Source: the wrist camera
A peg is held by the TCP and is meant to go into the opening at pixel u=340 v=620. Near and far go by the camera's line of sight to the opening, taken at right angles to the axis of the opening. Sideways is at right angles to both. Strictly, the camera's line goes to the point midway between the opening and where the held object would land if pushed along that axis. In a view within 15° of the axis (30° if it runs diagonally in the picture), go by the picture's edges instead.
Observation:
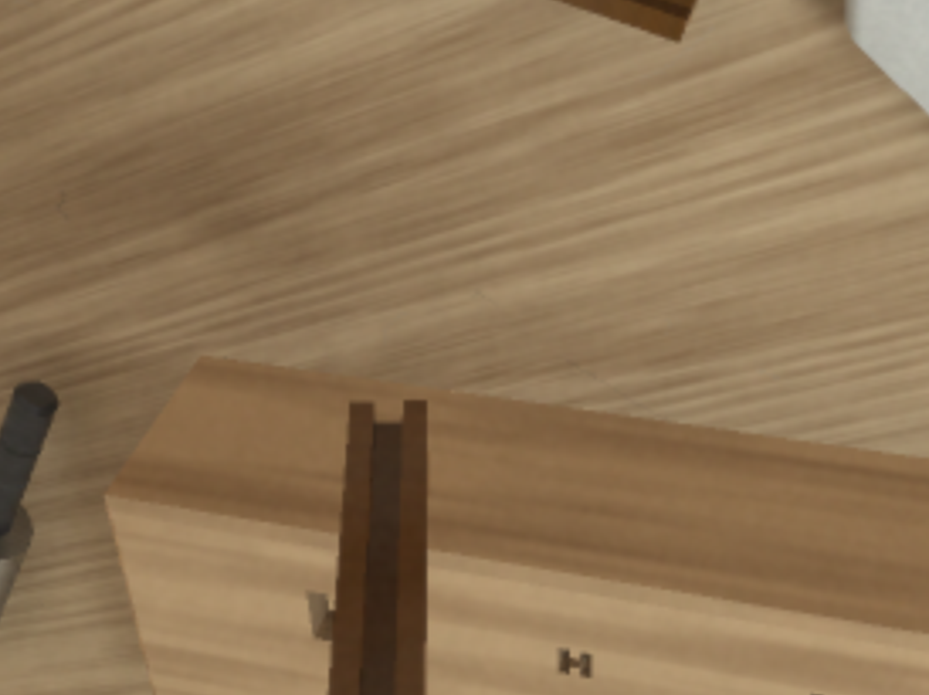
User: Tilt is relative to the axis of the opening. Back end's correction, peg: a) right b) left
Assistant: b
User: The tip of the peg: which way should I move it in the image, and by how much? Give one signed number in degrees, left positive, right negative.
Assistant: -13°
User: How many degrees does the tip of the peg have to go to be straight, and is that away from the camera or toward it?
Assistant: 13°, toward the camera
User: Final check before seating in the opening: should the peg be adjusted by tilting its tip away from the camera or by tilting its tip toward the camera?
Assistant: It should be adjusted by tilting its tip 13° toward the camera.
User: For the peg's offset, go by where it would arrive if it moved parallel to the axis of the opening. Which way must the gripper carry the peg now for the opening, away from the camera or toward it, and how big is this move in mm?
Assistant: Away from the camera, 36.3 mm.
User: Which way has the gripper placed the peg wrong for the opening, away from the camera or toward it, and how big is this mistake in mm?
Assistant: Toward the camera, 36.3 mm.
